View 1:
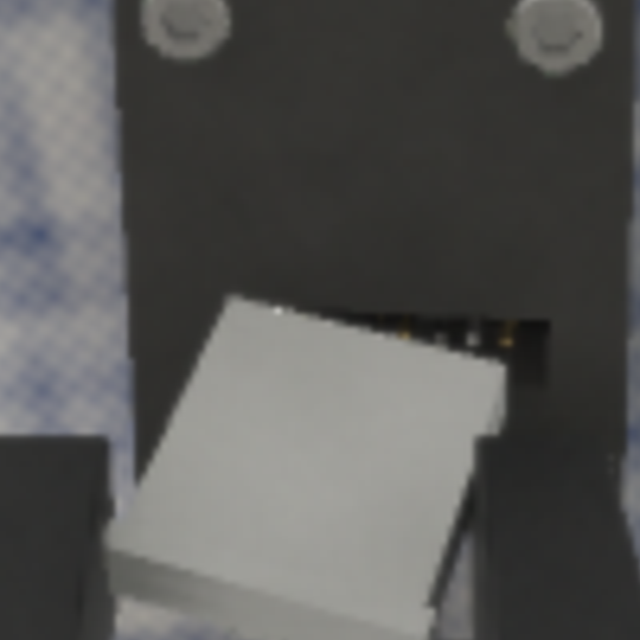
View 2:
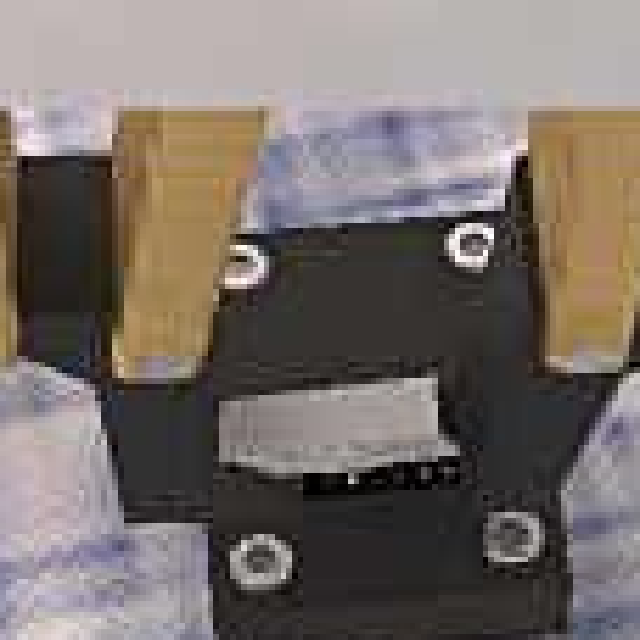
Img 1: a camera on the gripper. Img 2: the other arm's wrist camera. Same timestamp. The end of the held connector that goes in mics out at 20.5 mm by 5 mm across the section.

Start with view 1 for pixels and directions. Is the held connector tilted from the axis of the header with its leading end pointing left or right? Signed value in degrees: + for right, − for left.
9
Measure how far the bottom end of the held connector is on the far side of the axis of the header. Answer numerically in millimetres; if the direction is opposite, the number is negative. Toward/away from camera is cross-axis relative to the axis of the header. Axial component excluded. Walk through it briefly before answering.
View 1: leading end at (368, 349), header at (403, 348)
View 2: leading end at (375, 441), header at (399, 467)
Let g be the gap along the axis, d the offset away from view 1's camera, and s the offset to the right in view 1
s ≈ -2.4 mm
In view 1 it looks 0.6 mm out along the axis: 0.52 g + 0.86 d + 0.01 s = 0.6
In view 2 it looks 2.9 mm out along the axis: 0.47 g - 0.87 d - 0.13 s = 2.9
Solving: g = 3.2 mm, d = -1.2 mm
Final answer: -1.2
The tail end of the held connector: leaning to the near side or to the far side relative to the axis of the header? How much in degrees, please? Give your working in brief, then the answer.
If it were straight, the held connector would be seen about 31° from end-on
It's seen about 55° from end-on
Its tail end leans 55 - 31 = 24° to the far side, so its leading end points to the near side
Final answer: Far side, 24°
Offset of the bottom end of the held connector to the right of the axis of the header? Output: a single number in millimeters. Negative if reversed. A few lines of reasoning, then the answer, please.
Leading end at (368, 349), header at (403, 348)
Gap along the axis ≈ 3.2 mm
Pushed straight in, it lands at (372, 326)
Its miss has a component of 33.7 px left
Scale that way ≈ 13.82 px/mm
Offset = 33.7 / 13.82 = 2.4 mm
Final answer: -2.4
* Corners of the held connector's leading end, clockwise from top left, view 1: (231, 294), (507, 361), (507, 406), (236, 338)
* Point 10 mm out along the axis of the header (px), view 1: (389, 425)
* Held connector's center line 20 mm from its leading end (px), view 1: (270, 593)
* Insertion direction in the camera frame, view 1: [0.12, -0.29, 0.95]
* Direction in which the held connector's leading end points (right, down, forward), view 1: [0.32, -0.60, 0.73]
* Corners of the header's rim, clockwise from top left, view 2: (296, 454), (496, 434), (502, 480), (299, 500)
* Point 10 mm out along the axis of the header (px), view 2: (395, 421)
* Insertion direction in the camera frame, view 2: [-0.03, 0.48, 0.88]
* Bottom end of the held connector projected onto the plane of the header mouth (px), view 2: (376, 455)
